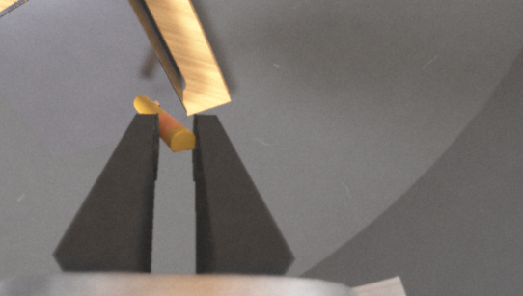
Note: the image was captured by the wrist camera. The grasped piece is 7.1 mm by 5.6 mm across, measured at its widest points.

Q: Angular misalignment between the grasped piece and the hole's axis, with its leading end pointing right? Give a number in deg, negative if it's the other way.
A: -13
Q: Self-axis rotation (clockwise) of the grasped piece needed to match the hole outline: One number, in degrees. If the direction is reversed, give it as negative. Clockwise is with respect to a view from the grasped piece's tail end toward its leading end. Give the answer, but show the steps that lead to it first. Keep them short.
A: Across its leading end, its midline runs from [133, 103] to [149, 102]
Matched to the hole, that would run from [134, 107] to [148, 99]
So it's rolled about 24° clockwise
=> -24
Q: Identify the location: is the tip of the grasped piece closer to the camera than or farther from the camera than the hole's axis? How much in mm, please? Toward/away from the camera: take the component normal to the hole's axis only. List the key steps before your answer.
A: Leading end at [141, 103], hole at [152, 106]
Gap along the axis ≈ 10.2 mm
Pushed straight in, it lands at [143, 89]
Its miss has a component of 15.6 px closer to the camera
Scale that way ≈ 1.73 px/mm
Offset = 15.6 / 1.73 = 9.0 mm
=> 9.0 mm closer
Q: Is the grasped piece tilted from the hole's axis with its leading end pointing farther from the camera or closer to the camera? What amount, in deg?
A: 29° farther
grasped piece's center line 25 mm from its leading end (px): [154, 115]
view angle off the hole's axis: 38°
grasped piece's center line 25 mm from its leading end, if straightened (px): [136, 144]
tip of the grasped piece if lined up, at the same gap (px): [150, 120]
